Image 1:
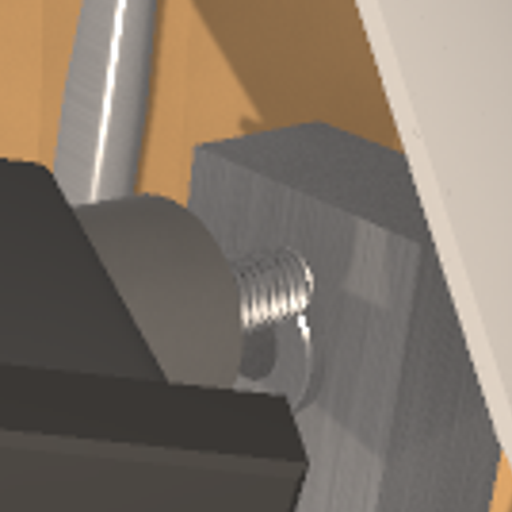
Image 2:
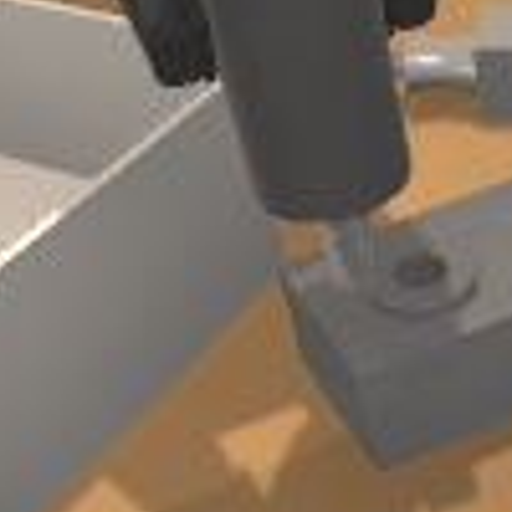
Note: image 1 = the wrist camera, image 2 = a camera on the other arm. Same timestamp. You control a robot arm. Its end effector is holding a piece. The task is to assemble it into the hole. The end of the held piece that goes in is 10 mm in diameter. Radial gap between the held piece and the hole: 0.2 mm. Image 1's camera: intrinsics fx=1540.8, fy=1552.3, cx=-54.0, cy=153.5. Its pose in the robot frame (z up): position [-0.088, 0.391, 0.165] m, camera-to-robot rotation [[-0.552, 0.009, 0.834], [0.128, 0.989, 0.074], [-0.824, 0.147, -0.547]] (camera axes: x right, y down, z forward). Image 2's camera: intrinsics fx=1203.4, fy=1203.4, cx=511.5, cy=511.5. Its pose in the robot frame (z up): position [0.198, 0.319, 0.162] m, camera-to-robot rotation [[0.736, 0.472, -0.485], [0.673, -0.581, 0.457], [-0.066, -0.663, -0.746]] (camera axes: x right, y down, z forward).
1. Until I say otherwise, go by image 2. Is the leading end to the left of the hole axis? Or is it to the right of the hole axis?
left

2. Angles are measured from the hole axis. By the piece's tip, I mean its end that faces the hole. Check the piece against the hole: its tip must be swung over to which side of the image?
Left

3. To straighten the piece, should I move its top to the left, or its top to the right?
Top to the right

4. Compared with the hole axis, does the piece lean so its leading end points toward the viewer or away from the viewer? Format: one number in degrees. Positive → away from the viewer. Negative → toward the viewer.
+1

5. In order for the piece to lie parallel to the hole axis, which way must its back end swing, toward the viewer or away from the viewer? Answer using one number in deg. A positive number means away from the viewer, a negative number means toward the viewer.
+1
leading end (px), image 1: [286, 282]
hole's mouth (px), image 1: [247, 340]
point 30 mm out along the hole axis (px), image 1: [66, 394]
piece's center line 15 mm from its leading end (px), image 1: [197, 302]
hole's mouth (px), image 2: [420, 270]
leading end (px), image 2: [356, 274]
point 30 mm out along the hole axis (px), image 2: [398, 123]
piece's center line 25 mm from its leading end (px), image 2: [328, 156]
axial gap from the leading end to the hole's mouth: 0.3 mm
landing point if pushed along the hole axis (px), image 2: [357, 275]
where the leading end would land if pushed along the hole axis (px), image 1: [288, 281]

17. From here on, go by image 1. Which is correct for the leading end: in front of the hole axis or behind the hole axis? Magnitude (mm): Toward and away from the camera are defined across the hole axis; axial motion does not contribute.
in front, 10.2 mm
